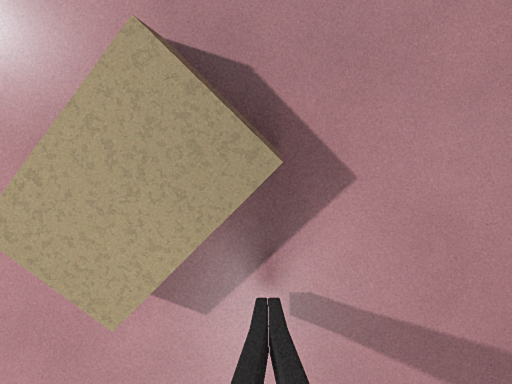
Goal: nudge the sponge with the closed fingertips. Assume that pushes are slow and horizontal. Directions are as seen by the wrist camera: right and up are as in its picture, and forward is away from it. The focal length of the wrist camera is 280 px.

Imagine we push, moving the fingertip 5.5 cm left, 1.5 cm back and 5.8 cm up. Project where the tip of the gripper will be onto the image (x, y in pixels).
[126, 176]

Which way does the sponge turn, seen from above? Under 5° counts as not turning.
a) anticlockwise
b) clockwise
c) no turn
c
